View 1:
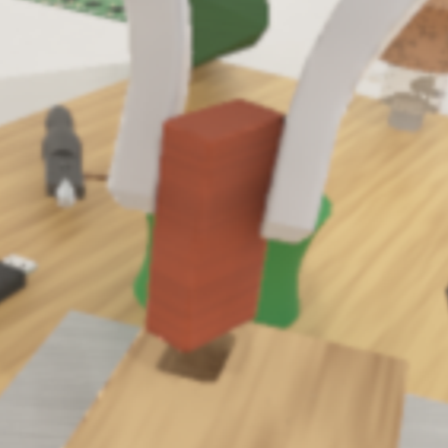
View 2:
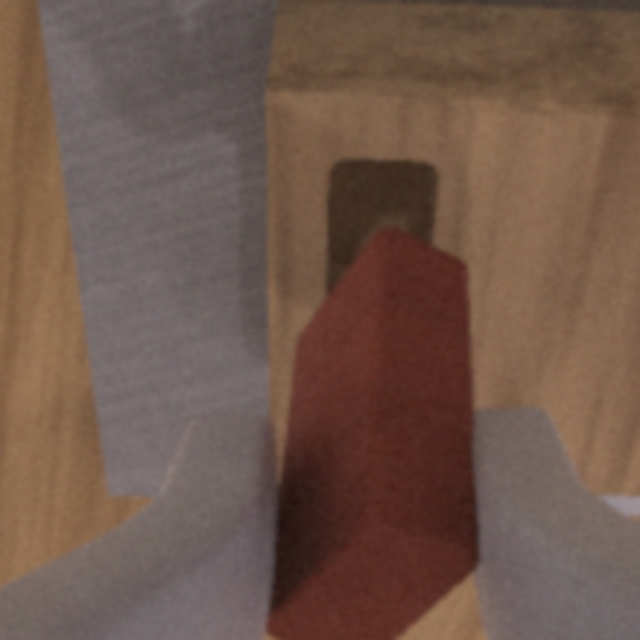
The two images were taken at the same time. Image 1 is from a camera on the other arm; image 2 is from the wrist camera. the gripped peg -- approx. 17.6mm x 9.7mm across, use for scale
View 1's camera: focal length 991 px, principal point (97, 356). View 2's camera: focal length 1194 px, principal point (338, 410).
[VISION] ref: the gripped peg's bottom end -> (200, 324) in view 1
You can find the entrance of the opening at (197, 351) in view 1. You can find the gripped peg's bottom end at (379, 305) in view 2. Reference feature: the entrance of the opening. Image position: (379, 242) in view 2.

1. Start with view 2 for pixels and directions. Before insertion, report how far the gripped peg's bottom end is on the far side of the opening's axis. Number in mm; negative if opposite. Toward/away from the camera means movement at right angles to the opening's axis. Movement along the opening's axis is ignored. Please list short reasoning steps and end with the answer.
View 2: tip at (379, 305), opening at (379, 242)
View 1: tip at (200, 324), opening at (197, 351)
Let g be the gap along the axis, d the offset away from view 2's camera, and s the offset to the right in view 2
s ≈ -0.1 mm
In view 2 it looks 5.9 mm out along the axis: 0.57 g + 0.82 d = 5.9
In view 1 it looks 4.3 mm out along the axis: 0.87 g - 0.49 d - 0.05 s = 4.3
Solving: g = 6.5 mm, d = 2.7 mm
Answer: 2.7

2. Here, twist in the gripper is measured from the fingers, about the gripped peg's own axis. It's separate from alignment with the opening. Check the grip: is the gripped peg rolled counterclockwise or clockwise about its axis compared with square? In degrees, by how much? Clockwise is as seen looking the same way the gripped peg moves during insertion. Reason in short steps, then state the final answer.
Across its tip, its midline runs from (335, 284) to (423, 325)
Square in the fingers, that would run from (328, 305) to (431, 305)
So it's rolled about 32° clockwise
Answer: 32° clockwise

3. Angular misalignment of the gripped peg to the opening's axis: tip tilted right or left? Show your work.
Tip at (379, 305)
30 mm back along its center line: (368, 558)
If it were straight, that would be at (382, 547)
The difference has a component of 13.3 px left
At about 13.19 px/mm, that's 13.3 / 13.19 = 1.0 mm
Its tail end leans asin(1.0 / 30) = 2° that way, so its tip points right
Answer: Right

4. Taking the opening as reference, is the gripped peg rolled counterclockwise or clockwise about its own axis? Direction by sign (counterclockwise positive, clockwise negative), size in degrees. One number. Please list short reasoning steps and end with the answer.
Across its tip, its midline runs from (335, 284) to (423, 325)
Matched to the opening, that would run from (328, 302) to (431, 308)
So it's rolled about 28° clockwise
Answer: -28

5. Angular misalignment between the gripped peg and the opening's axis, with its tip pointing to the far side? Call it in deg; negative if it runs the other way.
-2
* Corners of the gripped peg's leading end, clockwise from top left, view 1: (139, 329), (214, 295), (259, 318), (185, 355)
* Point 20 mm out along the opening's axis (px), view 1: (216, 240)
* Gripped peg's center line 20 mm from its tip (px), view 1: (214, 208)
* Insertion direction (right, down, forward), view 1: [-0.09, 0.85, 0.51]
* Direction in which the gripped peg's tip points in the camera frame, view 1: [-0.05, 0.84, 0.54]
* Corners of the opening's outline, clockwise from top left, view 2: (329, 157), (441, 161), (425, 318), (324, 314)
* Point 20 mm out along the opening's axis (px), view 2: (381, 377)
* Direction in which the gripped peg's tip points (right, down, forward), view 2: [0.05, -0.71, 0.70]
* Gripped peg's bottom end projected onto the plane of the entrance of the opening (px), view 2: (379, 264)
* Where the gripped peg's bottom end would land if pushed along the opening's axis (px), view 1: (194, 359)
